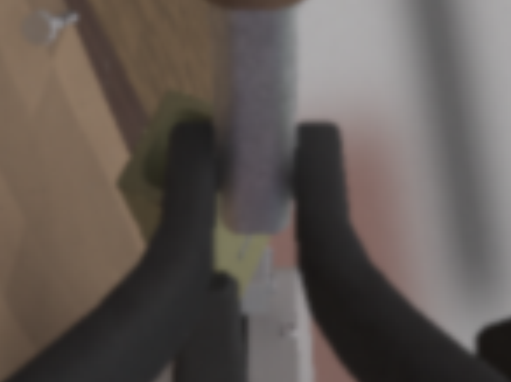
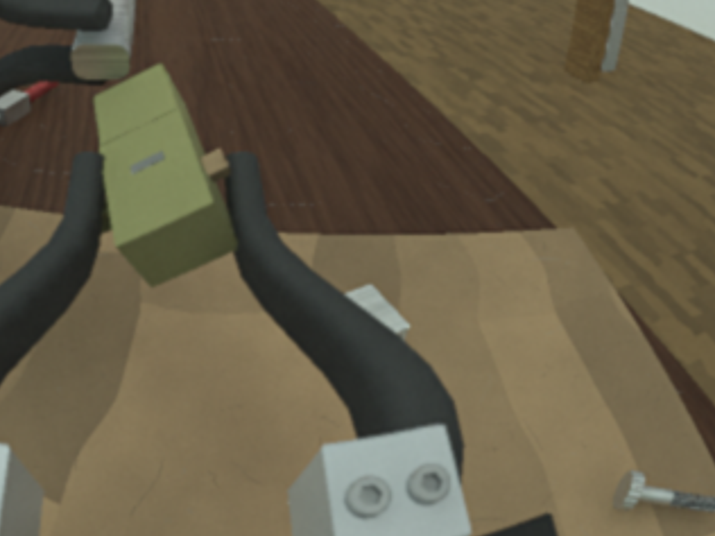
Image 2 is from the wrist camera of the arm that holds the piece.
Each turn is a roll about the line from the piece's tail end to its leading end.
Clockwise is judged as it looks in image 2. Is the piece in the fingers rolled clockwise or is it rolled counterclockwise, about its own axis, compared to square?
Counterclockwise

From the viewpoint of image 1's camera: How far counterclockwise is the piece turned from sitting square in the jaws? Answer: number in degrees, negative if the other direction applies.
-25

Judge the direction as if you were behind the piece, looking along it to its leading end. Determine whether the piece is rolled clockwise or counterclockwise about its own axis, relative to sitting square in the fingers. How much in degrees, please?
Counterclockwise, 25°

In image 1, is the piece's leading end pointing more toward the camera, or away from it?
Toward

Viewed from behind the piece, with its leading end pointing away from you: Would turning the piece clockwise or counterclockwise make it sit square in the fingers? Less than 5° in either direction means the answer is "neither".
Clockwise
